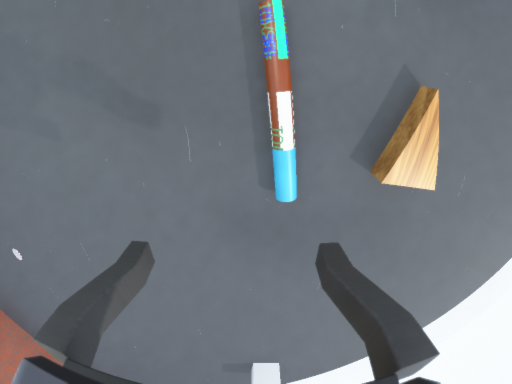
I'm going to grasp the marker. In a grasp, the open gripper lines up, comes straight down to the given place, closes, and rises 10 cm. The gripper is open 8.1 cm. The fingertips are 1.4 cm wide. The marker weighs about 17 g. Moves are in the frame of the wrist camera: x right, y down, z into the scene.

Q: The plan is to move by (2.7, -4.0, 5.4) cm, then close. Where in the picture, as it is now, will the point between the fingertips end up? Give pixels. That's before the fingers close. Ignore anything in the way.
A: (279, 177)

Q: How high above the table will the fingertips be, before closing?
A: 1.9 cm

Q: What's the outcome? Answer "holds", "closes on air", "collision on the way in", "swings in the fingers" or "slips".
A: closes on air
